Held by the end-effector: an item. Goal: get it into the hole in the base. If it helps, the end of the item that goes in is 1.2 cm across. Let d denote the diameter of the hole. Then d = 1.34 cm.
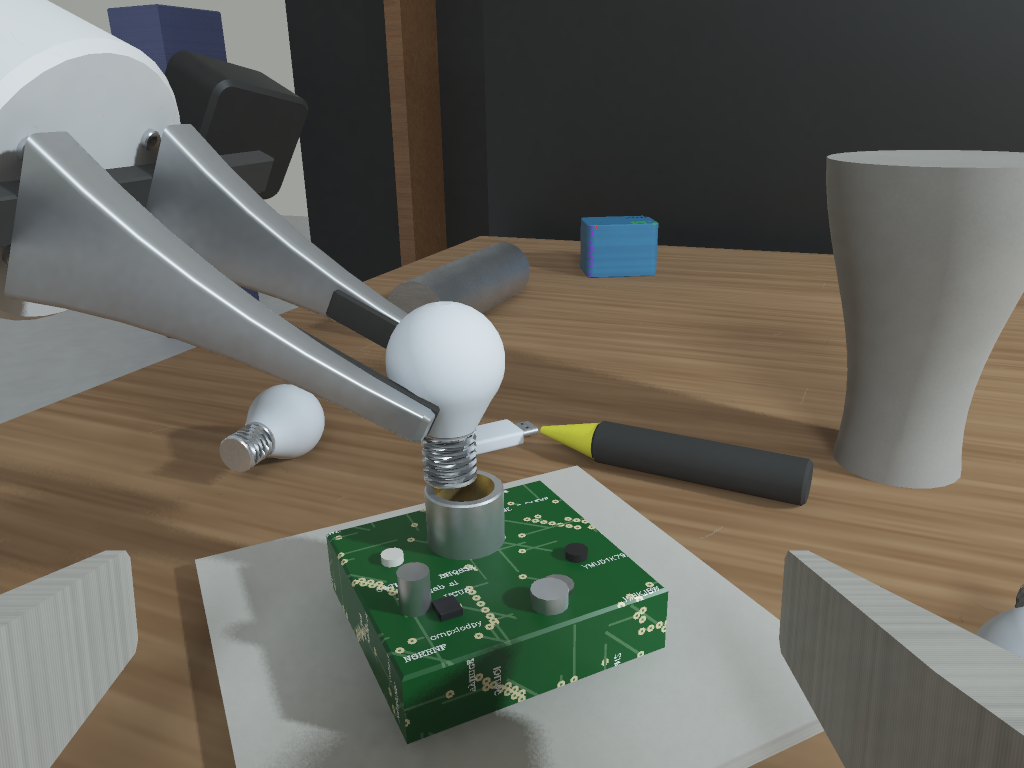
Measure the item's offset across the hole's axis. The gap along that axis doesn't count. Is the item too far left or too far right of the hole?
left
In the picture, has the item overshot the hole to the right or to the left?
It has overshot to the left.
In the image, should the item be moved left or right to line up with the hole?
Right
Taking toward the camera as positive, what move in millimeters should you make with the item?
1.1 mm
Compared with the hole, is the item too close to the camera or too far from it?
Too far
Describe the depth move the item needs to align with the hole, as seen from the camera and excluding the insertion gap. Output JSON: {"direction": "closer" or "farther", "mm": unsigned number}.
{"direction": "closer", "mm": 1.1}
